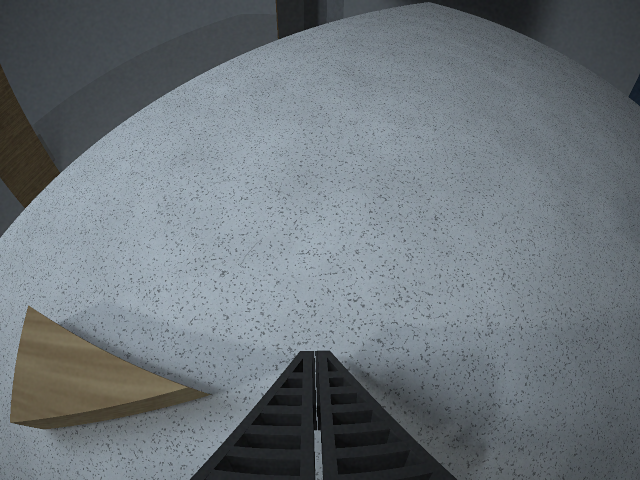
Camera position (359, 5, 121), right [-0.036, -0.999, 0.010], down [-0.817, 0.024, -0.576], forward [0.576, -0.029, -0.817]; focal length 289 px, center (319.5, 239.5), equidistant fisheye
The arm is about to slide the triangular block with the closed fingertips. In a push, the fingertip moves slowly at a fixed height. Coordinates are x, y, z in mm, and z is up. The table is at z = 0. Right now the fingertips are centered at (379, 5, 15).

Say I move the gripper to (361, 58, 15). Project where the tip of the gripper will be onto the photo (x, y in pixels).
(176, 404)

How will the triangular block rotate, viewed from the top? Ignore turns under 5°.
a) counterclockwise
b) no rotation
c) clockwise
b
